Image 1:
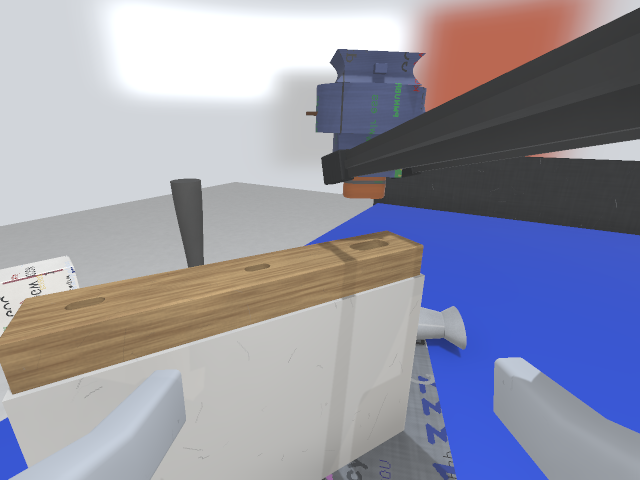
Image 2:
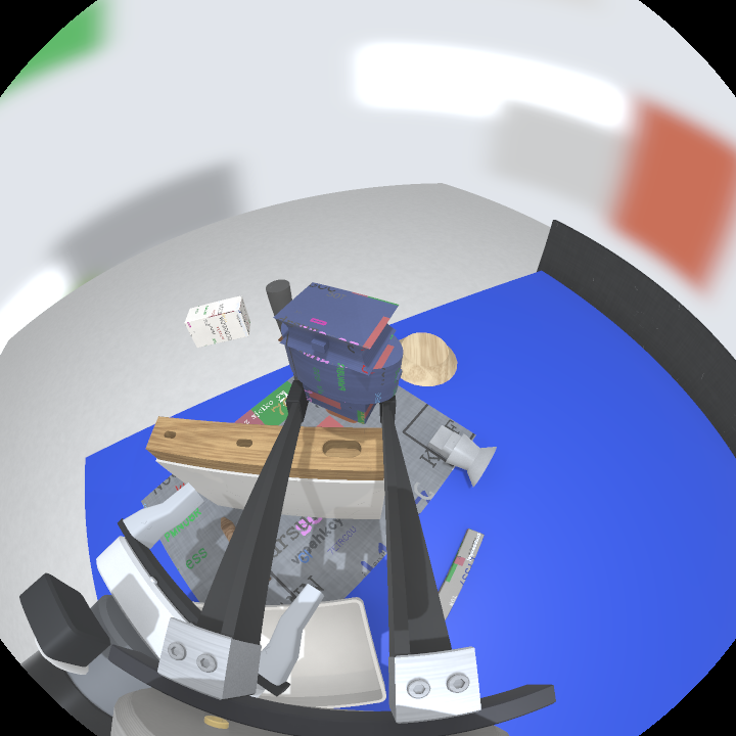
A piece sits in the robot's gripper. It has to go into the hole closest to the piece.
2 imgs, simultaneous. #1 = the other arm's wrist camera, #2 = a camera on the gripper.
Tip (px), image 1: [363, 196]
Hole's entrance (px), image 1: [369, 244]
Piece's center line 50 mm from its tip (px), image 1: [371, 87]
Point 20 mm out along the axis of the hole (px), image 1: [372, 204]
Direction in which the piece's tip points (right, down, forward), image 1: [-0.03, 0.95, 0.30]
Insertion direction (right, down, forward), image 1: [-0.01, 0.95, 0.31]
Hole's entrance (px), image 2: [341, 447]
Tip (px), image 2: [344, 411]
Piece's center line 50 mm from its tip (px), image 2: [338, 336]
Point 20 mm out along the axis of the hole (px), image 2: [338, 430]
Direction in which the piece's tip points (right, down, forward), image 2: [-0.02, 0.67, 0.74]
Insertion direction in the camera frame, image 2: [0.00, 0.67, 0.74]
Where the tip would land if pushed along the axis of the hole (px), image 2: [347, 432]
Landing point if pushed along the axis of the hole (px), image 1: [360, 237]
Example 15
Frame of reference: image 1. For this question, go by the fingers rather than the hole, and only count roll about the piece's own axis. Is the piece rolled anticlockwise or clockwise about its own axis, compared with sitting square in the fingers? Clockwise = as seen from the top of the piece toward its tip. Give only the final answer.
Clockwise
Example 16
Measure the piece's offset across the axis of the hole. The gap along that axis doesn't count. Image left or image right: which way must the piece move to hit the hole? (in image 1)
Image right
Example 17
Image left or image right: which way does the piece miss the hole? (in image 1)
Image left
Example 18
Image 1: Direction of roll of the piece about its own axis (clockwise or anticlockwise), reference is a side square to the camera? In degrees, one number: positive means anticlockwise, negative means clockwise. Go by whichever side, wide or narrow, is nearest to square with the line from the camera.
14
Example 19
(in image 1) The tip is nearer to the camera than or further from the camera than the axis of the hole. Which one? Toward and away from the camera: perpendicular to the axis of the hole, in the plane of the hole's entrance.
Further
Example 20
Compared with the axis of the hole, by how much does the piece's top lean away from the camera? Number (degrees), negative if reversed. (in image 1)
1
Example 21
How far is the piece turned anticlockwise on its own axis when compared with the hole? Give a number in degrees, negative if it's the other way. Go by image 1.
-24
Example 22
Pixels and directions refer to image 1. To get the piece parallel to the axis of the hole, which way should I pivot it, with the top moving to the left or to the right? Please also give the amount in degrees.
Left, 1°
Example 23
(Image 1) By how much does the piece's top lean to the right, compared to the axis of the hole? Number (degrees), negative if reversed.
1
